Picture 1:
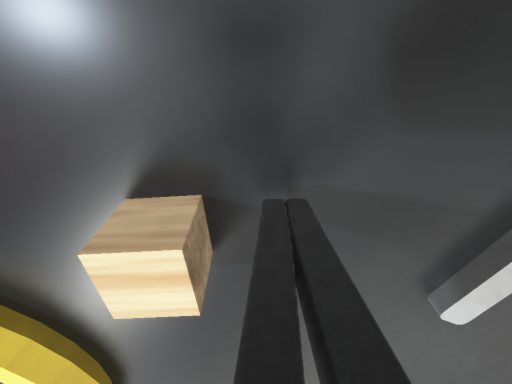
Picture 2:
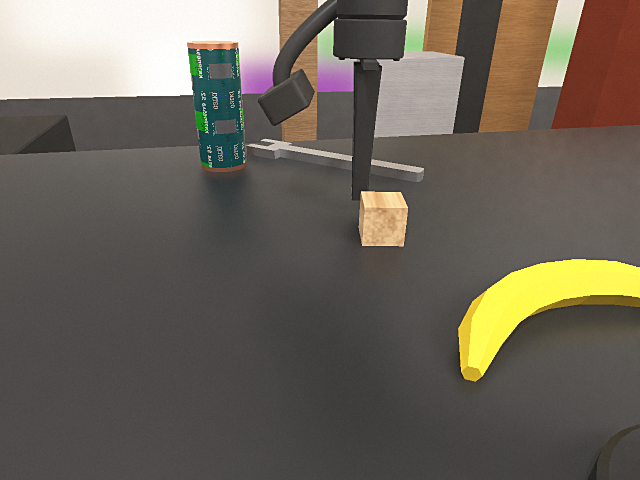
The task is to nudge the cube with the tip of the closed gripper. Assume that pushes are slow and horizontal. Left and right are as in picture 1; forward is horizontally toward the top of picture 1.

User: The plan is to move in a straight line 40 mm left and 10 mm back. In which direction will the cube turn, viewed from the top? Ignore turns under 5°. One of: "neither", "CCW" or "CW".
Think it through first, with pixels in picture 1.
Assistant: The push goes from [284, 215] to [180, 235].
In picture 1, it goes mostly left.
The center of mass is at [160, 253]. Projected to the push's height, it's at [161, 249].
The push's line passes above the center of mass.
Pushing left, above the center of mass, turns it counterclockwise.
Answer: CCW

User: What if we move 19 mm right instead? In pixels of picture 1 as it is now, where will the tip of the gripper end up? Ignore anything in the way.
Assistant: [335, 215]

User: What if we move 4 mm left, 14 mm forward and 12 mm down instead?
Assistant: [272, 167]
